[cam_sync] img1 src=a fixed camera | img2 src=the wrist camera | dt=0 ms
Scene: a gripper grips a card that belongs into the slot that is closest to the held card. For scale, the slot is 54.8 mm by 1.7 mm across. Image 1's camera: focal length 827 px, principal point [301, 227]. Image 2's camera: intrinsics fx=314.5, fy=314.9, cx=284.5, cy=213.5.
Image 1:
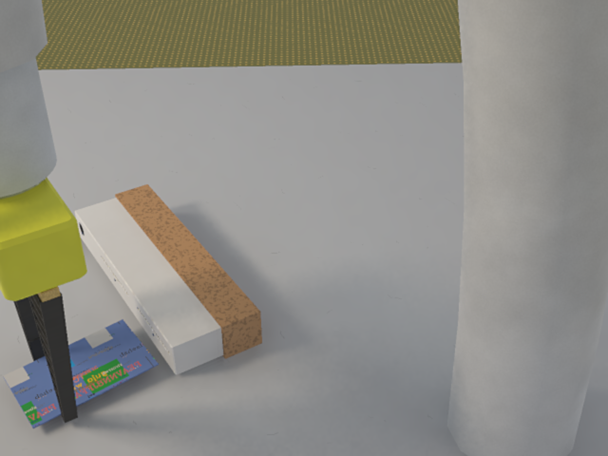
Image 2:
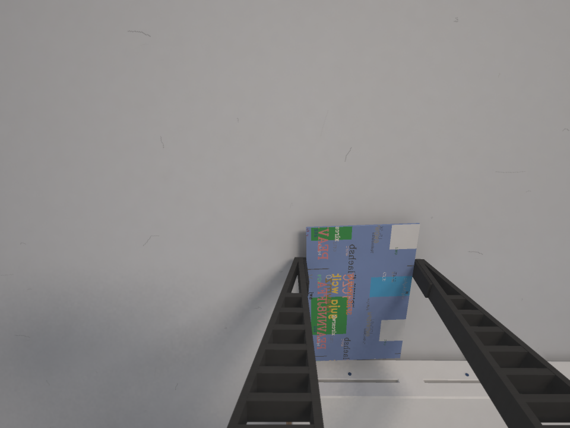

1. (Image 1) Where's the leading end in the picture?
[140, 341]
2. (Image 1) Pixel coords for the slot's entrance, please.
[152, 330]
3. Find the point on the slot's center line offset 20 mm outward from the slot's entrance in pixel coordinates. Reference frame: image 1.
[124, 341]
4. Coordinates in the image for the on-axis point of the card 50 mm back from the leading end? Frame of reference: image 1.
[70, 375]
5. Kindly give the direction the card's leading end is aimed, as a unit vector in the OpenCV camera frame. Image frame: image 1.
[0.81, -0.38, 0.44]
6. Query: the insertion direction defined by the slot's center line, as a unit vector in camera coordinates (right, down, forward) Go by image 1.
[0.85, -0.31, 0.43]
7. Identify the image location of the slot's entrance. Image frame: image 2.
[351, 380]
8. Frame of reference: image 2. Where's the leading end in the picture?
[353, 359]
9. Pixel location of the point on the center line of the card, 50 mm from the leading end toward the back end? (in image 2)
[358, 288]
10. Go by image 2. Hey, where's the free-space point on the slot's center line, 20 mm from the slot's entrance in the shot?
[355, 356]
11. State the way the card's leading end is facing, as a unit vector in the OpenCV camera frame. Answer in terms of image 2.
[0.03, 0.92, 0.39]
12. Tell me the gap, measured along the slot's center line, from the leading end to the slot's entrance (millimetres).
9 mm
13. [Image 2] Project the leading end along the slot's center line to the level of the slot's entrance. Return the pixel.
[351, 370]
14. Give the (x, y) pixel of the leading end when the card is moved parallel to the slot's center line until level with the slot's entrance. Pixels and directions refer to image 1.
[153, 336]
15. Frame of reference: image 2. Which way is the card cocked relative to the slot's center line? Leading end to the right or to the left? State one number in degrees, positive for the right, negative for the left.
+4.3
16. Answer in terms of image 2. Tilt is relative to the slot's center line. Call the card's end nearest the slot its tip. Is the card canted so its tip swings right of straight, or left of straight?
Right
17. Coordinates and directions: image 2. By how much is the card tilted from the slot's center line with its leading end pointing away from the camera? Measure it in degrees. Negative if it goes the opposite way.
-1.5
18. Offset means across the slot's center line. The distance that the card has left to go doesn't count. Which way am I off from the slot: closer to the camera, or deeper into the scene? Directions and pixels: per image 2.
Deeper into the scene.
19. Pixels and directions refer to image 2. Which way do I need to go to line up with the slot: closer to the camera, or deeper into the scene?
Closer to the camera.
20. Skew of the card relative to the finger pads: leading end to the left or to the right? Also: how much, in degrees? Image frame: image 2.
right, 3.5°
